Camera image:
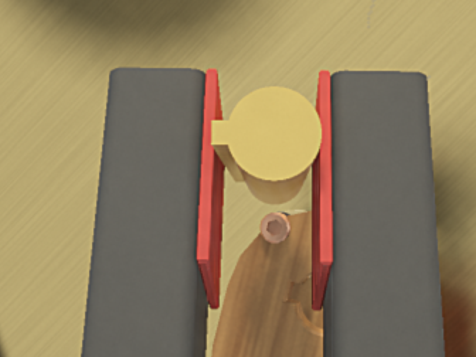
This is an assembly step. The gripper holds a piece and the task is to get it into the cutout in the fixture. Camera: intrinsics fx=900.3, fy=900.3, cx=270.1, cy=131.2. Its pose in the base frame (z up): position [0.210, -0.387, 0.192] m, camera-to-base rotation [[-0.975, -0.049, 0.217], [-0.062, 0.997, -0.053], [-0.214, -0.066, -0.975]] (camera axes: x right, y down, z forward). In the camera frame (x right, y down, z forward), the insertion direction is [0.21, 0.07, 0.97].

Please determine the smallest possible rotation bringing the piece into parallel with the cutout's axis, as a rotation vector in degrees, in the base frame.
[-4, 12, 0]
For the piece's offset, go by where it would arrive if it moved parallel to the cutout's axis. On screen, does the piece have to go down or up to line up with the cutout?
Down
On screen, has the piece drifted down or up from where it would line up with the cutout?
Up
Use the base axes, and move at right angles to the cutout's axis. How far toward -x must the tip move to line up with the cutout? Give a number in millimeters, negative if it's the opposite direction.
+8.0
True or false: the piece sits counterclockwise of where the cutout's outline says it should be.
True.
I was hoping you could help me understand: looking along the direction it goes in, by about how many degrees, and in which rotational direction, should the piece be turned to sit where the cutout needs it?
14.0° clockwise
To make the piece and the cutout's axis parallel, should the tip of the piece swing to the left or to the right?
right
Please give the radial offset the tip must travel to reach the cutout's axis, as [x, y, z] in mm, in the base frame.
[-8.0, 19.8, 0.0]
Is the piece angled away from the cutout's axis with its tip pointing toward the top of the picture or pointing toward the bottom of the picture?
down
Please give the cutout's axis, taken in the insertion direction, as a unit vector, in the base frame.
[0.00, 0.00, -1.00]
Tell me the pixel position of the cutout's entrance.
(326, 302)
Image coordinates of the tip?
(274, 174)
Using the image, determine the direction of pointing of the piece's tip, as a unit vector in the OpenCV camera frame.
[0.01, 0.13, 0.99]
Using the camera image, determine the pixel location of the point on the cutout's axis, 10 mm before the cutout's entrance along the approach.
(316, 310)
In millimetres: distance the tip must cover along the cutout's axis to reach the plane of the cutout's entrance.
Unclear when looking along the axis: probably 5 to 20 mm. A side view would help.
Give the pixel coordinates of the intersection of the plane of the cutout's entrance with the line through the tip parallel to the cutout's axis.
(285, 175)
